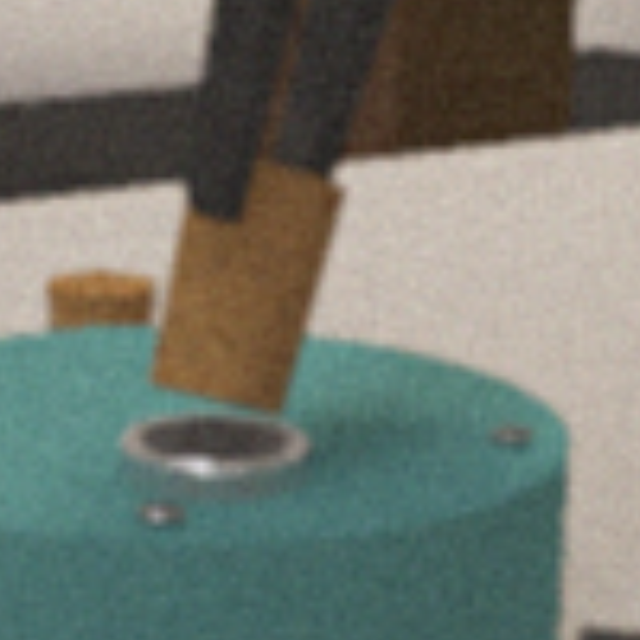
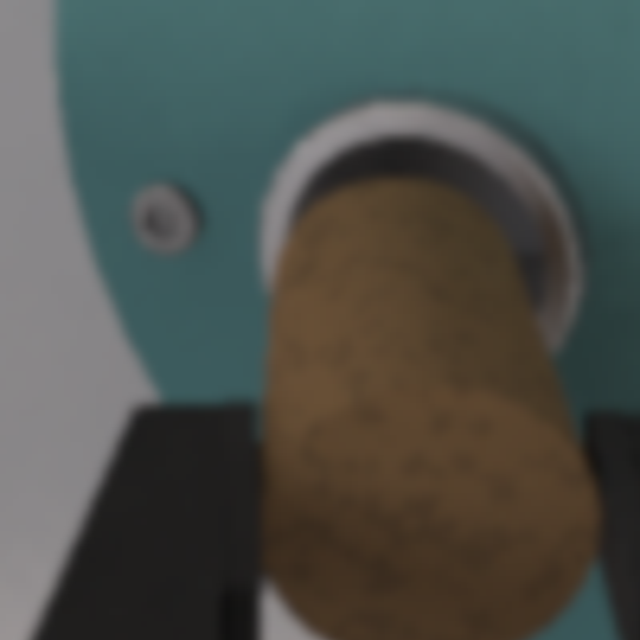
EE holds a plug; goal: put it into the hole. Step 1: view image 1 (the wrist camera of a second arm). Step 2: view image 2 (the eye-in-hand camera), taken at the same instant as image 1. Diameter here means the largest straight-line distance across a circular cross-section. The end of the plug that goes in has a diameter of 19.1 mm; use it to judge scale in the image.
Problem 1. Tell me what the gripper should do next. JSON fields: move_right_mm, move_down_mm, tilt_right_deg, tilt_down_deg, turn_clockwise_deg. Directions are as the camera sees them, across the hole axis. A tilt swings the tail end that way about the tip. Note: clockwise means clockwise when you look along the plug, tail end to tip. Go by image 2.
{"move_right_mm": 0.0, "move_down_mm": 0.1, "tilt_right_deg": -20, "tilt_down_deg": -7, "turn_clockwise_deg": 0}
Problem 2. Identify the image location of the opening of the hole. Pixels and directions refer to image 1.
(214, 438)
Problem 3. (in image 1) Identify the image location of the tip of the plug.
(214, 400)
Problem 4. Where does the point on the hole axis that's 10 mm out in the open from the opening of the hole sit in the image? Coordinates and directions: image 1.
(216, 363)
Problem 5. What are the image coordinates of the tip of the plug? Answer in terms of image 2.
(394, 287)
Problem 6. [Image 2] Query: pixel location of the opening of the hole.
(413, 264)
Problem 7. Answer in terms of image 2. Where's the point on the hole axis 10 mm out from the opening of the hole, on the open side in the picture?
(374, 314)
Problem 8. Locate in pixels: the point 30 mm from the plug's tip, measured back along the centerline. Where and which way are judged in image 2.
(428, 532)
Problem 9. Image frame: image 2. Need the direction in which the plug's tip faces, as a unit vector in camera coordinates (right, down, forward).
[0.01, -0.42, 0.91]
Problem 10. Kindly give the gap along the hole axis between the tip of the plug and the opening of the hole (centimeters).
0.51 cm
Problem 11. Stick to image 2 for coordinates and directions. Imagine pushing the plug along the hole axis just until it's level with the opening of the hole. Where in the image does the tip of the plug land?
(413, 263)
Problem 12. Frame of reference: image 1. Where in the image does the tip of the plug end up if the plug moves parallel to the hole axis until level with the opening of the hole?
(213, 438)
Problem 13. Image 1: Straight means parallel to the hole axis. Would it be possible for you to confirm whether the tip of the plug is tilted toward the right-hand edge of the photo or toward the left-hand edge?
It is tilted toward the left-hand edge.
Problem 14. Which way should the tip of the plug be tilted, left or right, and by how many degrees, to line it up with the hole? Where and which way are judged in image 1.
Right, 13 degrees
